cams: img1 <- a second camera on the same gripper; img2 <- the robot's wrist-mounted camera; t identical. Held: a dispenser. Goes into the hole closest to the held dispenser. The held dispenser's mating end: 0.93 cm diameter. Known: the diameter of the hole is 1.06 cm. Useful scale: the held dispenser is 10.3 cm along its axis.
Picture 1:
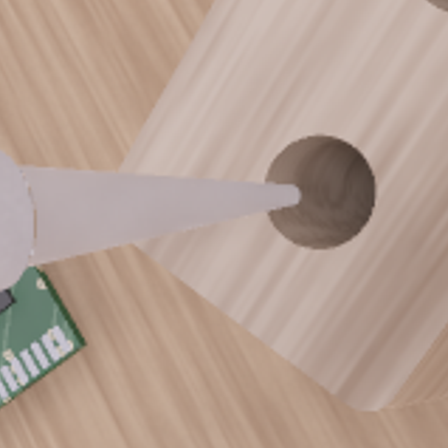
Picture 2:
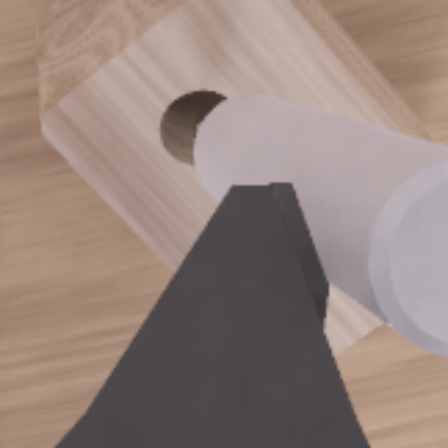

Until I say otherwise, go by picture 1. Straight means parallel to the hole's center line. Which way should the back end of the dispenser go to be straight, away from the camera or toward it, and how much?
Toward the camera, 20 degrees.
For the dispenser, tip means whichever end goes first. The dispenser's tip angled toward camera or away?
toward
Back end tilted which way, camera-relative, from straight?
Away from the camera.
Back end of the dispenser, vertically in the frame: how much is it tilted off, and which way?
3°, down
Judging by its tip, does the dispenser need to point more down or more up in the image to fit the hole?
down
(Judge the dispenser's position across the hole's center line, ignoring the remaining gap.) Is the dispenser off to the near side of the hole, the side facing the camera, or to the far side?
far
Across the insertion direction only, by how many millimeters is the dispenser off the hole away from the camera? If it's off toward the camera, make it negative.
+1.1 mm
